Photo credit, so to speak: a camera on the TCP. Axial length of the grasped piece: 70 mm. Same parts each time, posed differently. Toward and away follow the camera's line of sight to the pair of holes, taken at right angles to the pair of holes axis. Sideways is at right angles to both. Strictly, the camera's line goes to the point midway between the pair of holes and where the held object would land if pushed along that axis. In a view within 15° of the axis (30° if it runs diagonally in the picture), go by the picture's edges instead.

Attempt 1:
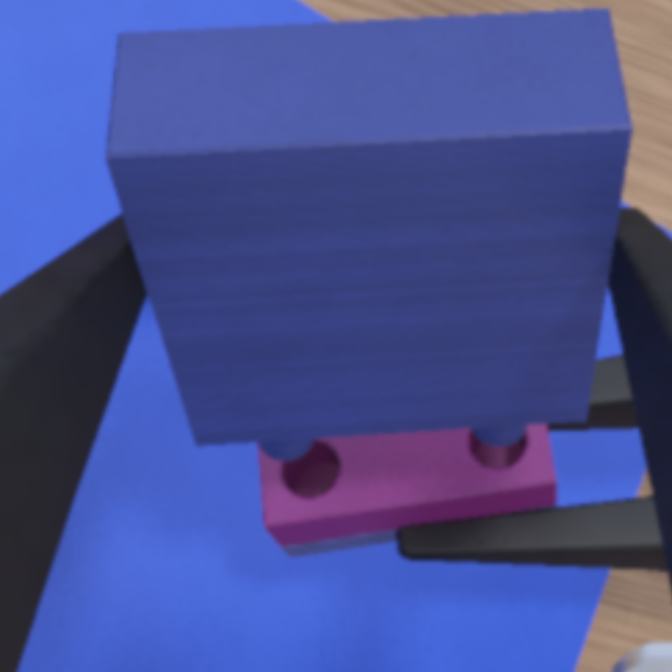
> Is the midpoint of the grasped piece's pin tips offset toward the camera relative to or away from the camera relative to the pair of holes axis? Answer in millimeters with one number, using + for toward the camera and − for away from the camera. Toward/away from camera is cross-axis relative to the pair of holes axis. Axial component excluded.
3.2
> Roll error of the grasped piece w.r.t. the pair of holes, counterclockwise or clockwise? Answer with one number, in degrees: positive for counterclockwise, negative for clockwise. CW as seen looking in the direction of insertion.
-3
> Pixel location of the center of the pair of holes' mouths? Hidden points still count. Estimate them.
(403, 453)
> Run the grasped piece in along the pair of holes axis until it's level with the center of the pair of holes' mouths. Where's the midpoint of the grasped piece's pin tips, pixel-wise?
(409, 474)
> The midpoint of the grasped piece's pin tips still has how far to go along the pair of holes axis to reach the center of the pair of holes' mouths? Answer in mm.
23.4 mm

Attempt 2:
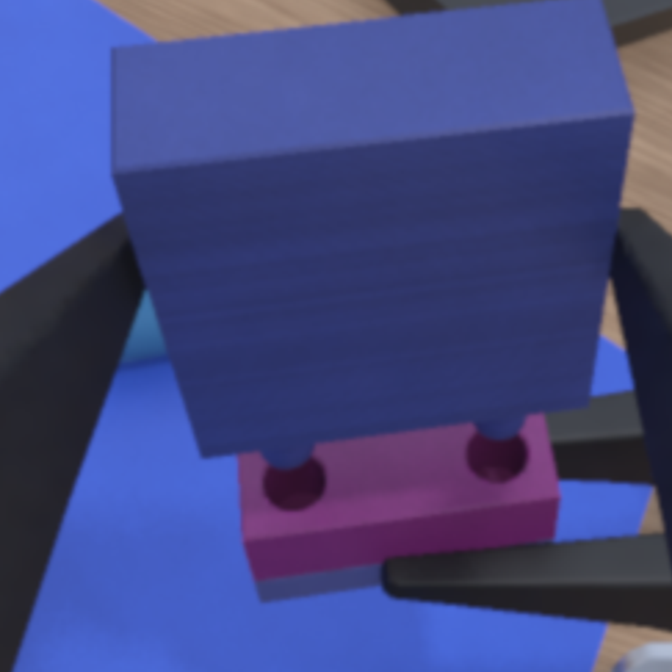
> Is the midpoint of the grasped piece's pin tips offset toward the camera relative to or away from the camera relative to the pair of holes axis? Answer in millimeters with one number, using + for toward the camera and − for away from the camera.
-0.5
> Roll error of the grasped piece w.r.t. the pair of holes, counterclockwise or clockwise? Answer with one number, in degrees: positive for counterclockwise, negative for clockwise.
0
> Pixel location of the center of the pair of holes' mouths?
(396, 466)
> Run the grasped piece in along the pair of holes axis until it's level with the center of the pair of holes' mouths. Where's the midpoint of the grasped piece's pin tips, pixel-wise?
(396, 462)
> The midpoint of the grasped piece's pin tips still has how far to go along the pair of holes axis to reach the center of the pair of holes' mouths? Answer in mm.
9.8 mm

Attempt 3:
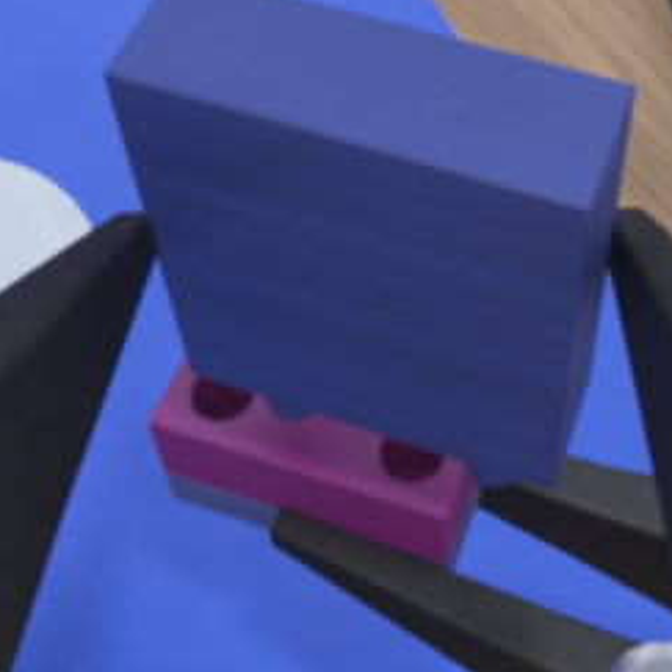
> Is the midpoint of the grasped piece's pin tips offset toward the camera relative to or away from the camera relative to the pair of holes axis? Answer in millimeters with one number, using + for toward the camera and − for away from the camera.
5.5
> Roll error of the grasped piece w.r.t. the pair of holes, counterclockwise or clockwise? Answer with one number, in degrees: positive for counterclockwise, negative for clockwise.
0
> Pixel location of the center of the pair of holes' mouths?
(314, 421)
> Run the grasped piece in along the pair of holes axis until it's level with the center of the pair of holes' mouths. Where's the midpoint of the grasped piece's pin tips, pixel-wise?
(394, 447)
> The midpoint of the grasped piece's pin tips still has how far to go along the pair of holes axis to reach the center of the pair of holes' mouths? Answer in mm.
4.7 mm

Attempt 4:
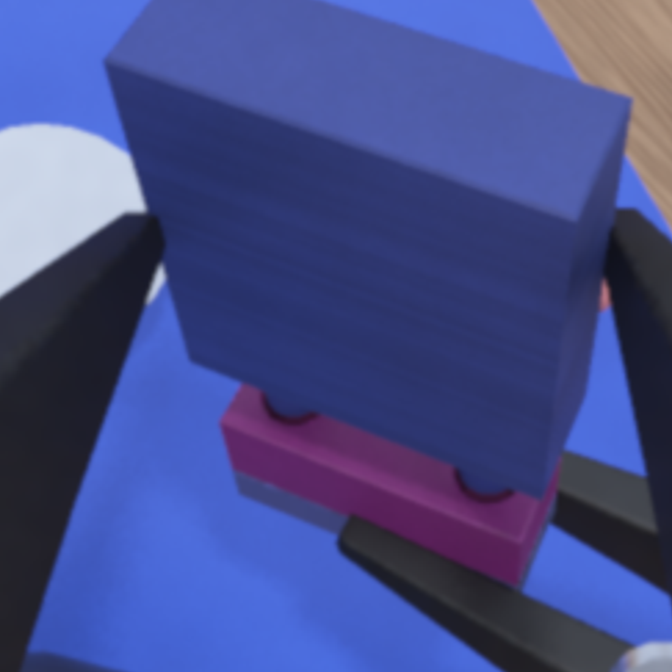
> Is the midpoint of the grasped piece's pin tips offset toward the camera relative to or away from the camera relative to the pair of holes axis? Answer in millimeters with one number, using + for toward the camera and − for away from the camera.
-0.1
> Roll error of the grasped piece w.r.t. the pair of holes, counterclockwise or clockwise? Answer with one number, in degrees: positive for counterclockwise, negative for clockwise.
0
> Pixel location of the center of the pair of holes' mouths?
(390, 431)
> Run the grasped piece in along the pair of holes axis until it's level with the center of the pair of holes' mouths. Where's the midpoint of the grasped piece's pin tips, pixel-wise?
(390, 430)
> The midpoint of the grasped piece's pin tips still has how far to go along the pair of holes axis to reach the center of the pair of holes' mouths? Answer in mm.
0.2 mm

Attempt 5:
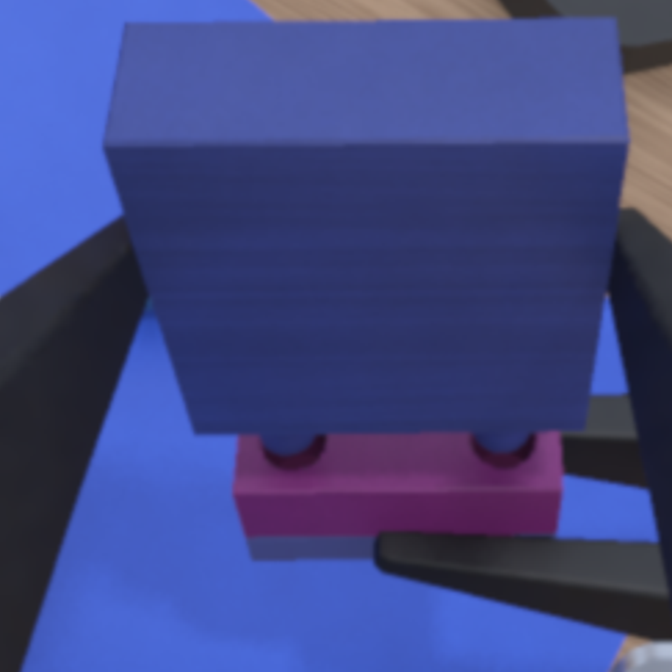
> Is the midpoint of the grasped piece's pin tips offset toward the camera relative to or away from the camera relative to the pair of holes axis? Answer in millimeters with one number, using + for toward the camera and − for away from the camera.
-0.1
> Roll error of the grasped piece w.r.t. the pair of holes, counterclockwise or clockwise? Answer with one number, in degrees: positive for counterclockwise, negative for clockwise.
0
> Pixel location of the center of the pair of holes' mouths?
(398, 437)
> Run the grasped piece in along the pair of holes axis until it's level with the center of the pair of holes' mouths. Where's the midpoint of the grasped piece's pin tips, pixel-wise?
(395, 437)
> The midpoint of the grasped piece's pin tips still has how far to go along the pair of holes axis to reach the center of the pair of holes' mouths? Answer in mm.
2.4 mm

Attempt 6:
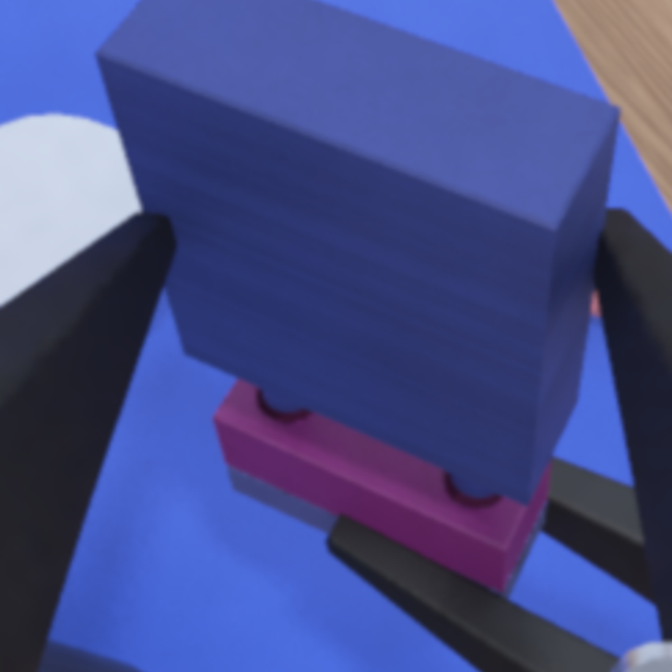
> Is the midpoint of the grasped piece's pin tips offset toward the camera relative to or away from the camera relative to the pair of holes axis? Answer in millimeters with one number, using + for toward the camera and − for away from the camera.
0.0
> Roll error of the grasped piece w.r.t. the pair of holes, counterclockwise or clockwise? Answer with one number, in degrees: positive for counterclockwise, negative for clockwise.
0
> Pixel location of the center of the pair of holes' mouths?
(381, 433)
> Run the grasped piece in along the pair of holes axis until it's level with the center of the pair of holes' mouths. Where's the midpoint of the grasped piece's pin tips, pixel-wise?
(383, 433)
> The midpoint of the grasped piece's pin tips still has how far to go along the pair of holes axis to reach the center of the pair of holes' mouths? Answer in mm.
1.0 mm

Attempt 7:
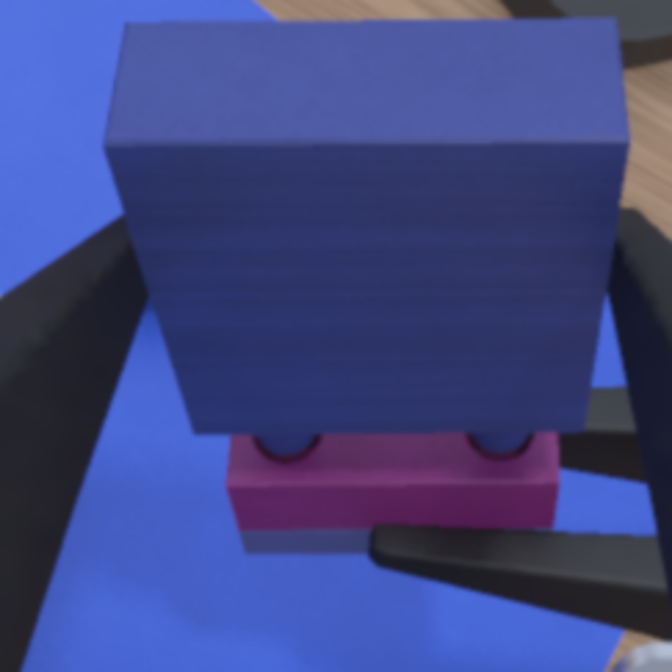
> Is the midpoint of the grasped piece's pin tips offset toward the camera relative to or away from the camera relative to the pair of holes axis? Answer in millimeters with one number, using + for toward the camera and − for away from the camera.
0.0
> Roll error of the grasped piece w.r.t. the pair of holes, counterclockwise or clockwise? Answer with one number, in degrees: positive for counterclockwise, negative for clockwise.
0
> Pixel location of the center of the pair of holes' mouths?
(393, 430)
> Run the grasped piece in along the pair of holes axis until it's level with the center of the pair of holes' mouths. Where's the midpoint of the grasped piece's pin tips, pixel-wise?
(393, 430)
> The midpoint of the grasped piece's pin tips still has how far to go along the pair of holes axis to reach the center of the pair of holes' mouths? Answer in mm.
0.1 mm

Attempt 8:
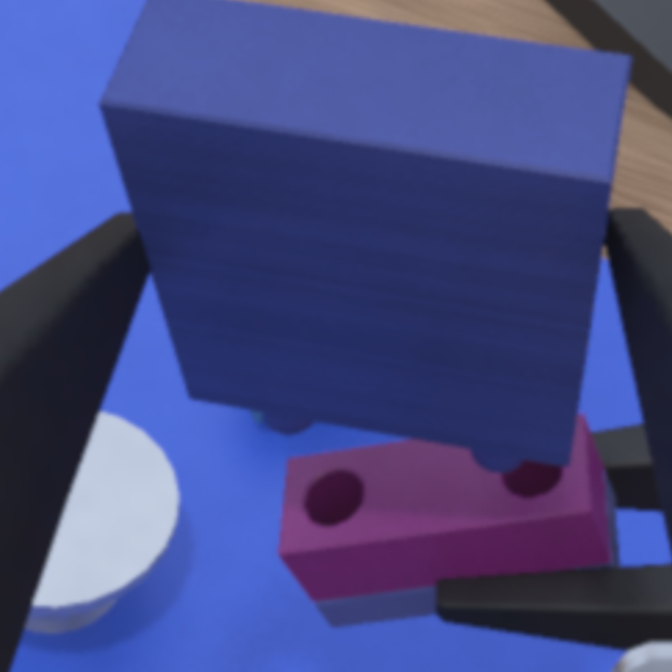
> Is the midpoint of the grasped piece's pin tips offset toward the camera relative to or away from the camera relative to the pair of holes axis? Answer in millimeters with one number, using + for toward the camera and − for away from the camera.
-2.8
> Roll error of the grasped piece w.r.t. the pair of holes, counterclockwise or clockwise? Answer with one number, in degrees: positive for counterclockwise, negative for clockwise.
-12
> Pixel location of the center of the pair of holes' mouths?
(430, 482)
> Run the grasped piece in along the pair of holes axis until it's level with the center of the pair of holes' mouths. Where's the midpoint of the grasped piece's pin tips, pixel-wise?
(416, 471)
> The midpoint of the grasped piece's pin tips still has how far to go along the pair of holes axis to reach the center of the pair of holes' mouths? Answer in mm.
10.6 mm
